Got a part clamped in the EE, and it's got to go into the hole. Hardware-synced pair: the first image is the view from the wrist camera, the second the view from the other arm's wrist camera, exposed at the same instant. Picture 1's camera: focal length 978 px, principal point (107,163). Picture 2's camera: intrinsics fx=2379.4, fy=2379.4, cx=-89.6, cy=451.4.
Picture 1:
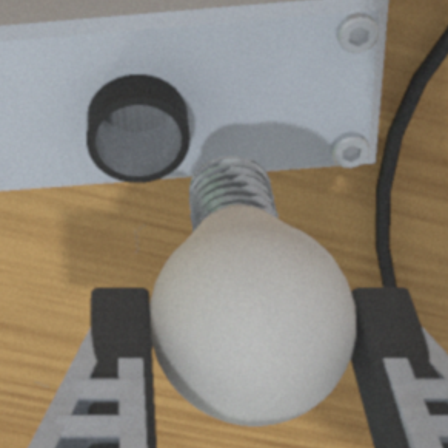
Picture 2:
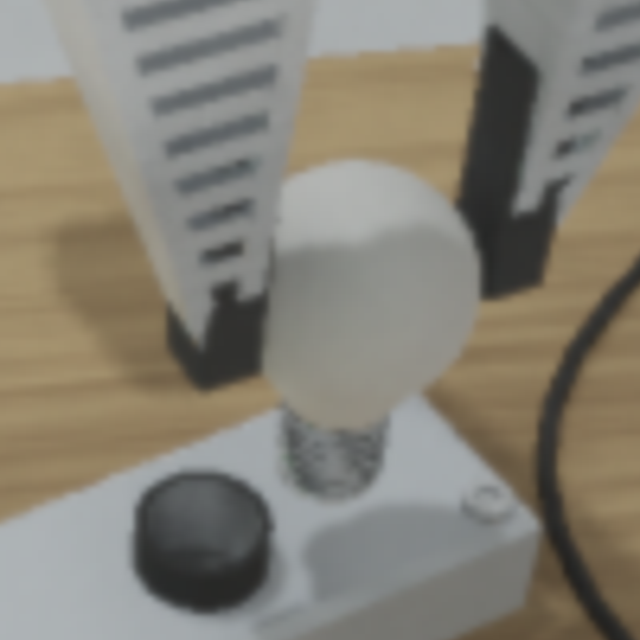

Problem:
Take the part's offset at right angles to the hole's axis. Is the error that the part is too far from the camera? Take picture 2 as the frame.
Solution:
Yes

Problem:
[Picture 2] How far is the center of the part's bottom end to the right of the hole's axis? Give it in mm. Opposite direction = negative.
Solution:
14.8

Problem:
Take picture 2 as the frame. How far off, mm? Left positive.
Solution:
-14.8 mm

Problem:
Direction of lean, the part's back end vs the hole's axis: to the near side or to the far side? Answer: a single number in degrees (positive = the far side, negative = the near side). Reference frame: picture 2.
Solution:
0.0
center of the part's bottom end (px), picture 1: (228,187)
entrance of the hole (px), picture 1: (138,141)
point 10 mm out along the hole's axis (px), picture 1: (139,176)
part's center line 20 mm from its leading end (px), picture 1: (242,267)
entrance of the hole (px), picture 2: (203,521)
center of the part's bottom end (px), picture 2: (327,464)
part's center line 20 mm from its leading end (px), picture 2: (343,353)
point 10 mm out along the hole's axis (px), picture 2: (207,470)
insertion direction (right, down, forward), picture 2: [0.04, 0.67, 0.74]
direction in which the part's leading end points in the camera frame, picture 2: [0.04, 0.67, 0.74]
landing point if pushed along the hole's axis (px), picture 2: (321,506)
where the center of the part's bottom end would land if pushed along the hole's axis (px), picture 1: (224,159)

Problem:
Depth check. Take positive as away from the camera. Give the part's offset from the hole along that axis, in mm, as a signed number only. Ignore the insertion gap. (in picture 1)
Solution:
+5.7

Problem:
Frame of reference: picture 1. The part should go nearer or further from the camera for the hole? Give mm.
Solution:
Nearer, 5.7 mm.
